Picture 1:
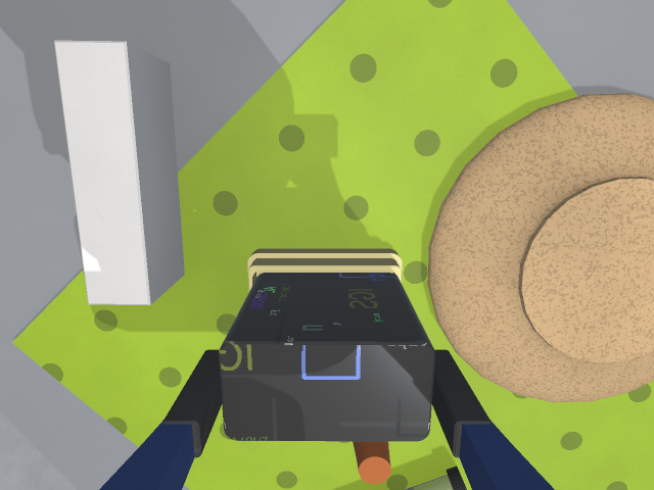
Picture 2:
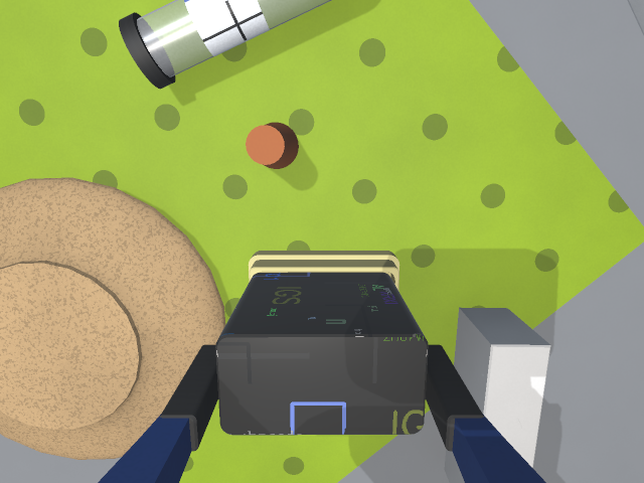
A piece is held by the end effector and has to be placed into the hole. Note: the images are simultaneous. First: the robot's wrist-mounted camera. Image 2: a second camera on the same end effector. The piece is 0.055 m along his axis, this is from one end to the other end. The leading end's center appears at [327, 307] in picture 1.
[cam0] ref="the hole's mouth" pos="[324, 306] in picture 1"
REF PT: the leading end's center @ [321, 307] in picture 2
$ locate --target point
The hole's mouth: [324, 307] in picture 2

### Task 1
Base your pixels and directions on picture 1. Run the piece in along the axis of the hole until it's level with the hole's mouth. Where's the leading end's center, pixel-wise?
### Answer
[327, 307]

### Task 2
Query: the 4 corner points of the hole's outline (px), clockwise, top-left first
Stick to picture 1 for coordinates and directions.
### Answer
[251, 269], [397, 269], [394, 342], [255, 342]

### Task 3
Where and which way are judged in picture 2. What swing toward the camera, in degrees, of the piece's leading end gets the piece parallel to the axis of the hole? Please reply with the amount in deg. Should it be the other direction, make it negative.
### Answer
0.6

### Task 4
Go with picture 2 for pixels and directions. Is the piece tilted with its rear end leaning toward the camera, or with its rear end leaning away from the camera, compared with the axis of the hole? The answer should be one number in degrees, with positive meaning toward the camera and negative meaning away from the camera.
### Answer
0.6

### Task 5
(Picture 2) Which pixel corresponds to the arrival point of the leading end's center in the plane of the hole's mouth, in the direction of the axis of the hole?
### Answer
[321, 307]

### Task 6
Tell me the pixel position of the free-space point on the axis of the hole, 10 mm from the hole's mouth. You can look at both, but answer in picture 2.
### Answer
[324, 318]

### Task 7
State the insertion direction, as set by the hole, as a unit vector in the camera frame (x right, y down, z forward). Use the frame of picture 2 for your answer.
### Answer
[0.00, -0.22, 0.98]

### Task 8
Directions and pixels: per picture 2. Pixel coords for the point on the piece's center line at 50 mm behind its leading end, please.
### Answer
[322, 376]

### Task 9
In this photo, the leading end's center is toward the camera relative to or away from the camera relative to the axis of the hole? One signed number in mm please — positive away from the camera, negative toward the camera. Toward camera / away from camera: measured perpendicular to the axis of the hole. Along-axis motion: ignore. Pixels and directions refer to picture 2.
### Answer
-0.3

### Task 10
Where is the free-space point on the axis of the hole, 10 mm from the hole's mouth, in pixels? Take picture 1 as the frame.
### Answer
[324, 317]
